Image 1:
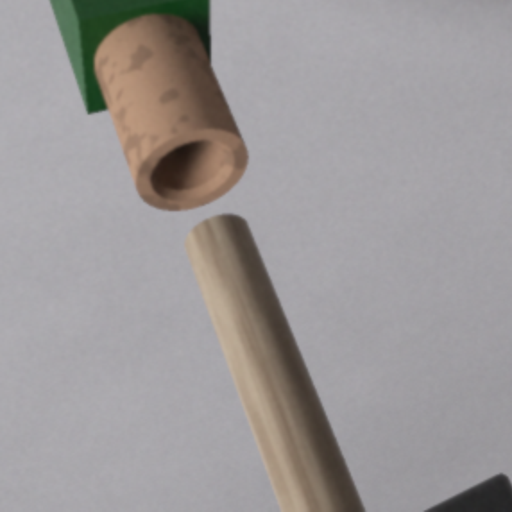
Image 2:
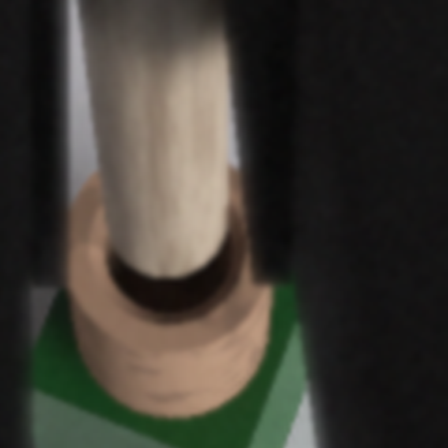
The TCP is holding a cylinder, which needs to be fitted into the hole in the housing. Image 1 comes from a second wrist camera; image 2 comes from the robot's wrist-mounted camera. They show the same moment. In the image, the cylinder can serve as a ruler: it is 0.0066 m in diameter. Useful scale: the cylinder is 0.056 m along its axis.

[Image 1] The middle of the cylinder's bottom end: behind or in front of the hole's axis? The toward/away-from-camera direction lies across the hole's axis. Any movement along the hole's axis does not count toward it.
In front

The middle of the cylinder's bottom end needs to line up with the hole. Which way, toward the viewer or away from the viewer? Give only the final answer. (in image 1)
Away

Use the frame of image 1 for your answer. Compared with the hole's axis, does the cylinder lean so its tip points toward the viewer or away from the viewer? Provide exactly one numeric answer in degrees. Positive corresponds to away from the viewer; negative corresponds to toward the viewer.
+0.3
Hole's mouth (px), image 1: (192, 170)
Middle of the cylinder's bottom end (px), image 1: (216, 237)
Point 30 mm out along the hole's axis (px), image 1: (285, 409)
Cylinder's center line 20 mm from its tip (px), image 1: (281, 402)
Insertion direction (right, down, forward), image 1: [-0.37, -0.64, 0.67]
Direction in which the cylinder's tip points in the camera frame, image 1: [-0.37, -0.63, 0.68]
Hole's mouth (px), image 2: (167, 246)
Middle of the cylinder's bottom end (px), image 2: (165, 215)
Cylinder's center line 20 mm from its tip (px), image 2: (159, 112)
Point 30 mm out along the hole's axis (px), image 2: (159, 92)
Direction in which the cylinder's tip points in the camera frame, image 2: [0.06, 0.45, 0.89]
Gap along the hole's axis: 9.7 mm
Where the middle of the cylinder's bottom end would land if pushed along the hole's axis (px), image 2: (168, 259)
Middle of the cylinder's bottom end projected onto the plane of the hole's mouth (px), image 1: (189, 167)
